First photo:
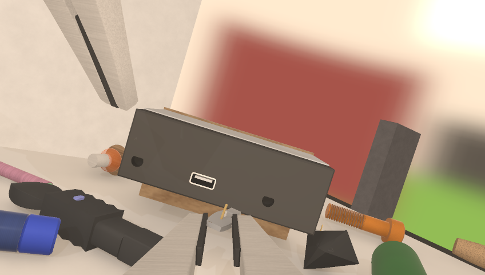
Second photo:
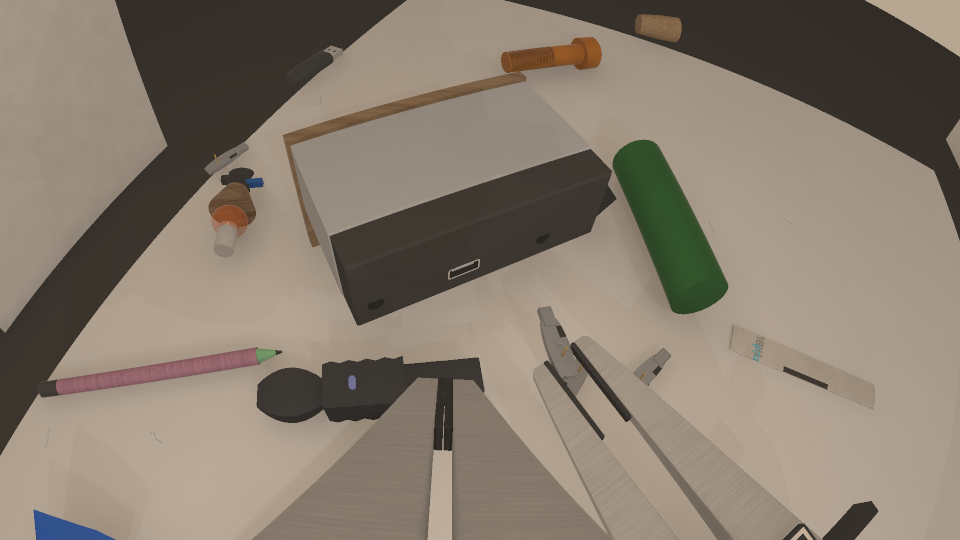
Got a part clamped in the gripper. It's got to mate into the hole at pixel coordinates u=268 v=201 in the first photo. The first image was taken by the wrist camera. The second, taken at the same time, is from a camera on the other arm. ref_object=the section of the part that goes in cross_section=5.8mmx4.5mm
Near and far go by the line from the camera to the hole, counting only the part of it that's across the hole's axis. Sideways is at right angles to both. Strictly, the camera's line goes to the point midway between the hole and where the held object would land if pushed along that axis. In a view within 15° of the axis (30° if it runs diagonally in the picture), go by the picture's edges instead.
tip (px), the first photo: (235, 212)
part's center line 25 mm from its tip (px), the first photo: (217, 223)
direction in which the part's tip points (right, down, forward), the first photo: [0.25, 0.04, 0.97]
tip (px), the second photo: (543, 309)
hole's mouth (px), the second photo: (542, 238)
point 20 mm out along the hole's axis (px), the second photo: (569, 273)
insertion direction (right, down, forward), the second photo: [-0.48, -0.73, 0.49]
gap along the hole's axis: 28 mm
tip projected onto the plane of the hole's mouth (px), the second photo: (507, 257)
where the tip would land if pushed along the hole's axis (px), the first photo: (236, 198)
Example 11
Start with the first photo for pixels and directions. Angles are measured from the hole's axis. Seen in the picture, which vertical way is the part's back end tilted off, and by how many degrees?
Up, 6°
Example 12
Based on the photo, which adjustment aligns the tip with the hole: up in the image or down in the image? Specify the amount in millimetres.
down, 1 mm
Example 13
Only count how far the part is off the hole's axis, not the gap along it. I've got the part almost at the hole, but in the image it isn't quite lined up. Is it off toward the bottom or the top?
top
